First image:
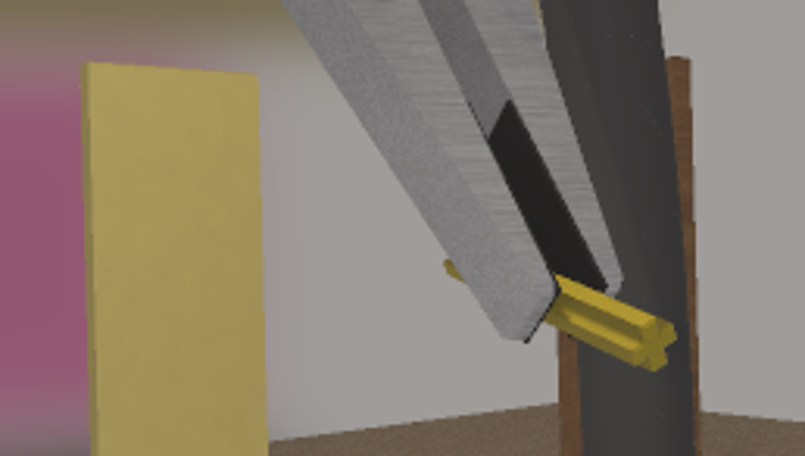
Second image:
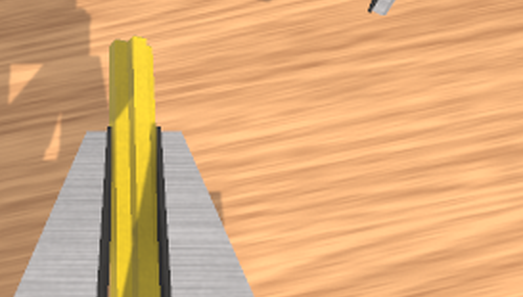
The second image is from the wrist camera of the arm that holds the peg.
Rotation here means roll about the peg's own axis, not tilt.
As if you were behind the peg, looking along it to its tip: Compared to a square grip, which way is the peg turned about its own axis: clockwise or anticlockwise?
clockwise
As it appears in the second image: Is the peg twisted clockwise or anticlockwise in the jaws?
clockwise
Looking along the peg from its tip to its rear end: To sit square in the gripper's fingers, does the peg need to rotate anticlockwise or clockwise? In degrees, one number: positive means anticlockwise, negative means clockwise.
-25
